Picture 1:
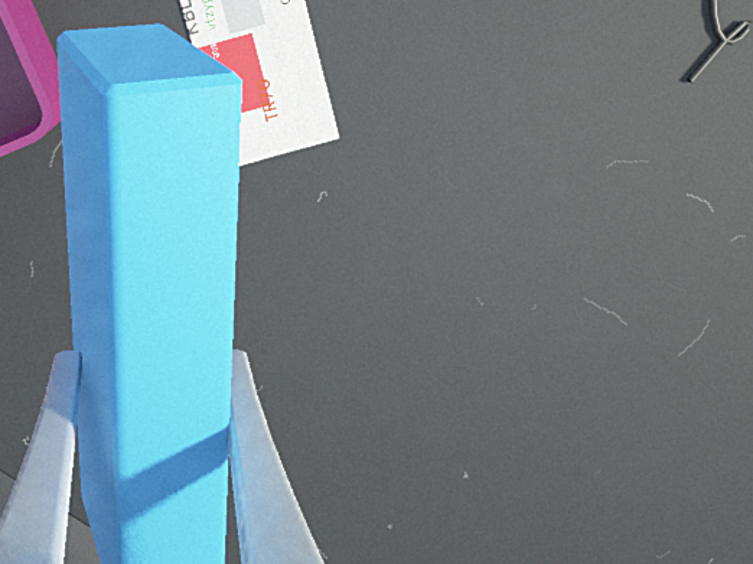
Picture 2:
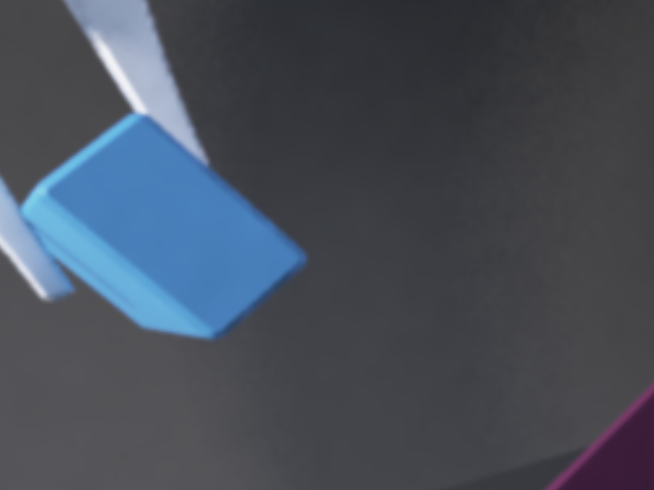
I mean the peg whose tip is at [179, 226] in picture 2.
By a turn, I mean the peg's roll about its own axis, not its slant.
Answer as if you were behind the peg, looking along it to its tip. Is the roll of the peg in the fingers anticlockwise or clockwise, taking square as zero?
clockwise
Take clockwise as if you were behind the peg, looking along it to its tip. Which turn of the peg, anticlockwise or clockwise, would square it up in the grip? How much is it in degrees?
17 degrees anticlockwise
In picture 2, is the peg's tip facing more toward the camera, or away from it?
toward
